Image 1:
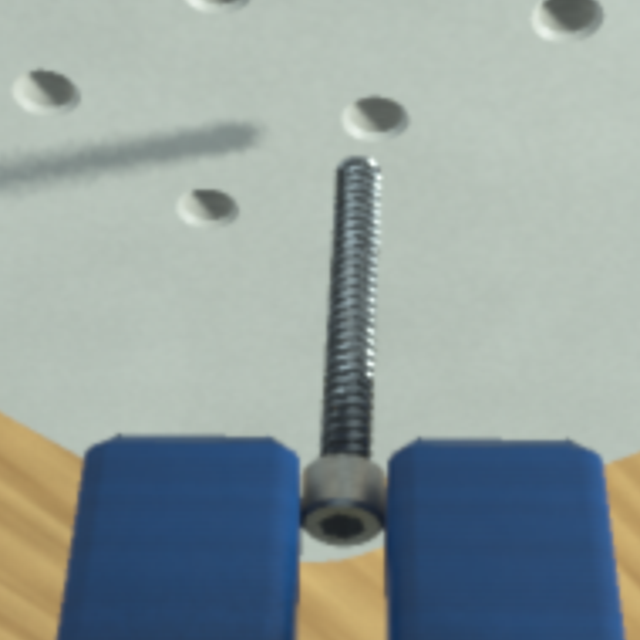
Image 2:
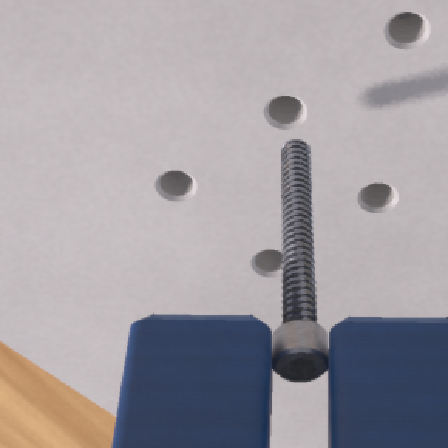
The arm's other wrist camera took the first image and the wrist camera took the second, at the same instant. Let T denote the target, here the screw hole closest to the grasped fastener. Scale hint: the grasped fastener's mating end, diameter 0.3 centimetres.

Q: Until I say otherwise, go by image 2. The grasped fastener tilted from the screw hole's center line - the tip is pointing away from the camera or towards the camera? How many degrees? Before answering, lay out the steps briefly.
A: If it were straight, the grasped fastener would be seen about 40° from end-on
It's seen about 43° from end-on
Its tail end leans 43 - 40 = 3° away from the camera, so its tip points towards the camera
Answer: Towards, 3°
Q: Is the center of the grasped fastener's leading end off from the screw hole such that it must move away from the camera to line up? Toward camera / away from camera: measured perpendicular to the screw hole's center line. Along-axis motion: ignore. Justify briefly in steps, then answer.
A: Image 2: tip at [295, 148], screw hole at [285, 112]
Image 1: tip at [358, 169], screw hole at [375, 119]
Let g be the gap along the axis, d the offset away from image 2's camera, and s the offset to the right in image 2
s ≈ 1.0 mm
In image 2 it looks 3.6 mm out along the axis: 0.61 g + 0.79 d - 0.01 s = 3.6
In image 1 it looks 3.2 mm out along the axis: 0.75 g - 0.66 d = 3.2
Solving: g = 4.9 mm, d = 0.8 mm
Answer: No
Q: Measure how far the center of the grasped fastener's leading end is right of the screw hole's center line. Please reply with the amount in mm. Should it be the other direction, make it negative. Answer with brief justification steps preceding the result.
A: Tip at [295, 148], screw hole at [285, 112]
Gap along the axis ≈ 4.9 mm
Pushed straight in, it lands at [295, 117]
Its miss has a component of 9.8 px right
Scale that way ≈ 9.76 px/mm
Offset = 9.8 / 9.76 = 1.0 mm
Answer: +1.0
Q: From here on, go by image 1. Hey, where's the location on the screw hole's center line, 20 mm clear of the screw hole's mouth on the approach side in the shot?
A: [369, 375]
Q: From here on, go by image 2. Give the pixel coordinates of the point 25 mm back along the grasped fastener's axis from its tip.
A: [300, 358]
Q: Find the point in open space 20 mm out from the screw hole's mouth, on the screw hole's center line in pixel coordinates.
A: [285, 252]
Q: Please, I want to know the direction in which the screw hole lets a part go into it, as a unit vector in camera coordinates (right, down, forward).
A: [-0.01, -0.60, 0.80]
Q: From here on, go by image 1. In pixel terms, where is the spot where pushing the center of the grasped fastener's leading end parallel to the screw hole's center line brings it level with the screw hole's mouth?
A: [360, 112]
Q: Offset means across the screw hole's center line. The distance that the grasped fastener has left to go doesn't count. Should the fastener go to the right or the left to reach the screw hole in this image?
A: The right
